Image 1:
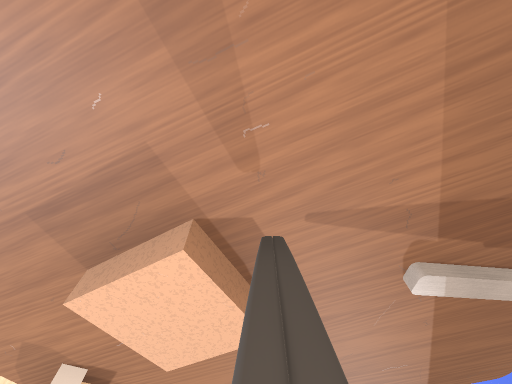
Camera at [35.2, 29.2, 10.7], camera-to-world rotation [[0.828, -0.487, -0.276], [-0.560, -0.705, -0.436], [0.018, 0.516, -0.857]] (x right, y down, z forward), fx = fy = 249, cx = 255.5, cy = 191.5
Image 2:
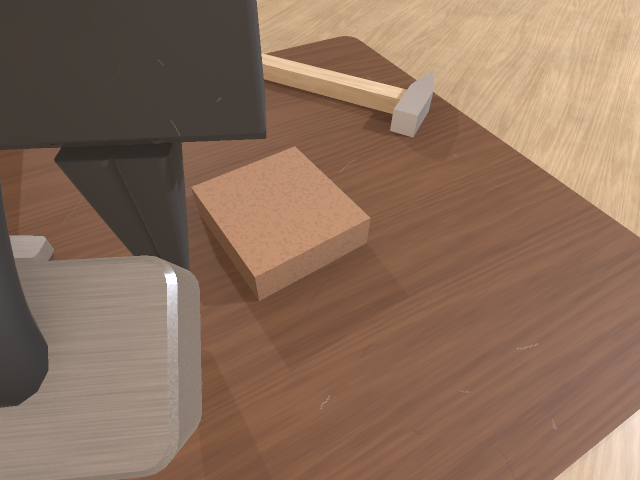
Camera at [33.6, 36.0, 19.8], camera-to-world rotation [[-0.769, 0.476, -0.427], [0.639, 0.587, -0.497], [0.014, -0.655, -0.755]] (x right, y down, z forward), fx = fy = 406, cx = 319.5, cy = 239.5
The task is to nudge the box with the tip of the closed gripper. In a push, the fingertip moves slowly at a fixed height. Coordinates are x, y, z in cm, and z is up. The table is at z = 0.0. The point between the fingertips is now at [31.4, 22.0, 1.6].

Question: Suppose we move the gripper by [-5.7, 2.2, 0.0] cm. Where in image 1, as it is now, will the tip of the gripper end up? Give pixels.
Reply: [152, 261]

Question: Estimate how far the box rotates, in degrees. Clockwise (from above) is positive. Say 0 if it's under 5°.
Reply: -25
